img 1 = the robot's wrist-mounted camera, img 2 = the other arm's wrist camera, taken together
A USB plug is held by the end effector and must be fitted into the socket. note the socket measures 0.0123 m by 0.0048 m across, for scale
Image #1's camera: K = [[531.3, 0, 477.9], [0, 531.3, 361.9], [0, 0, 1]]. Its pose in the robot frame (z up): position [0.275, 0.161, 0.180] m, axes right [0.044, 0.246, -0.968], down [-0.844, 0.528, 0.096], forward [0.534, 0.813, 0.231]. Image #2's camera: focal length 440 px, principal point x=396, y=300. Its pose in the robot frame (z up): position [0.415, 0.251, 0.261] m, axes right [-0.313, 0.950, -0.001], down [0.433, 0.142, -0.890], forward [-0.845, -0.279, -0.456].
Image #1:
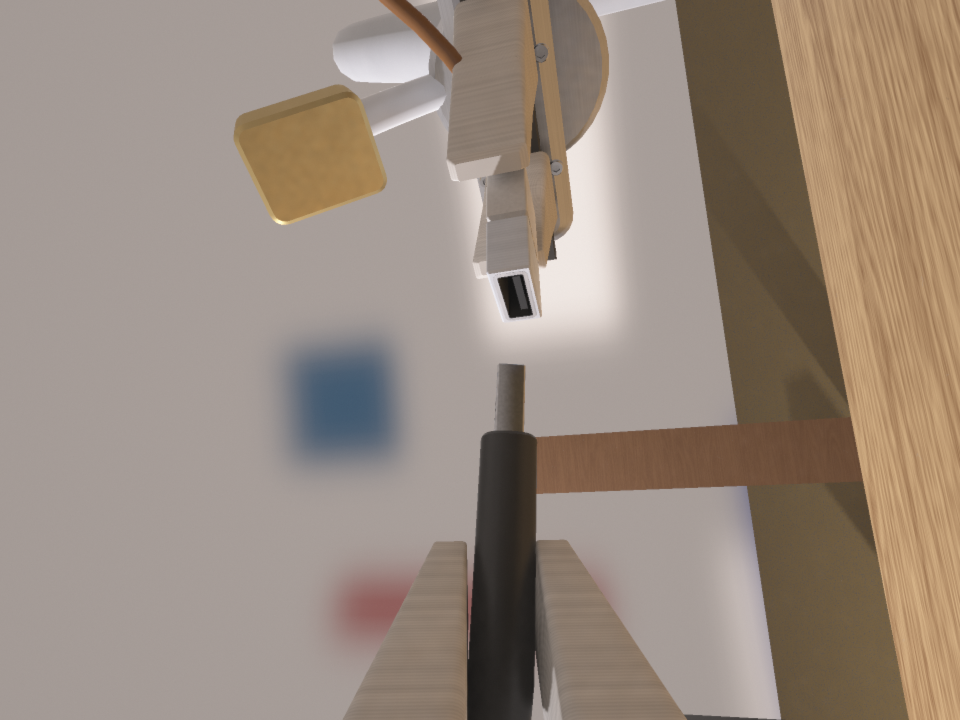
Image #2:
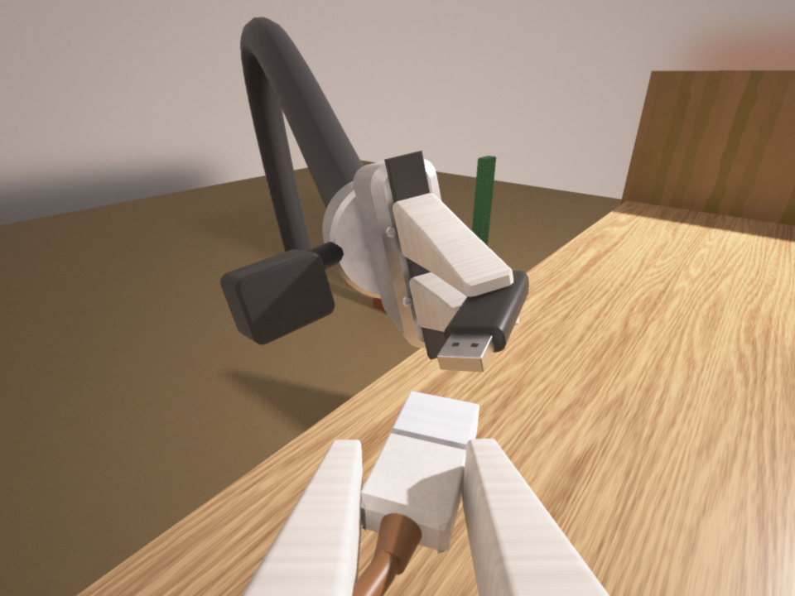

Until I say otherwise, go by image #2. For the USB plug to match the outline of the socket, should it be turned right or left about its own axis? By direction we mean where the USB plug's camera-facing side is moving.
Right
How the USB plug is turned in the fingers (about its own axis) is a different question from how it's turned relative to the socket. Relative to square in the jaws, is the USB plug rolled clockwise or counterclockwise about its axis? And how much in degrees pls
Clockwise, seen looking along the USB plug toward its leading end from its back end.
1° counterclockwise
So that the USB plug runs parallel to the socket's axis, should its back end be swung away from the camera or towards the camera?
Away
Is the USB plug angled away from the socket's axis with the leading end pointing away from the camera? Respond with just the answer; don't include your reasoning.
Yes
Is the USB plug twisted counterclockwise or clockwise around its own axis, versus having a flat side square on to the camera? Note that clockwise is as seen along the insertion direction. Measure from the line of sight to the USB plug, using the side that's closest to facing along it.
Clockwise
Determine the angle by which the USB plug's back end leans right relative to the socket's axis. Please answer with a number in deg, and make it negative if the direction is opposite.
6
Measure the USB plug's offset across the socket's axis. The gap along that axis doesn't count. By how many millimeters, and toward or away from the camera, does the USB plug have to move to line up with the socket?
1.6 mm away from the camera.
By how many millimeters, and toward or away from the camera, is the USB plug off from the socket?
1.6 mm toward the camera.
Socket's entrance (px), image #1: x=515, y=297
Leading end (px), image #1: x=510, y=377
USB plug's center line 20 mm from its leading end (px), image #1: x=505, y=495
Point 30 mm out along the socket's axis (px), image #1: x=521, y=444
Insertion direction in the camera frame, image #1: [0.01, -0.84, 0.54]
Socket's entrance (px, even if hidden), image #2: x=443, y=411
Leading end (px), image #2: x=459, y=364
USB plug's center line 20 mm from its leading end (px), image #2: x=481, y=325
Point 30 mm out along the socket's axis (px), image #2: x=466, y=345
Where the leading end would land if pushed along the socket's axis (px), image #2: x=444, y=405
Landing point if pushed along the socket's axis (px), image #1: x=507, y=299
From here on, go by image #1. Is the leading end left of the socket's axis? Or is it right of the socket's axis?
Left
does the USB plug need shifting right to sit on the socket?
yes
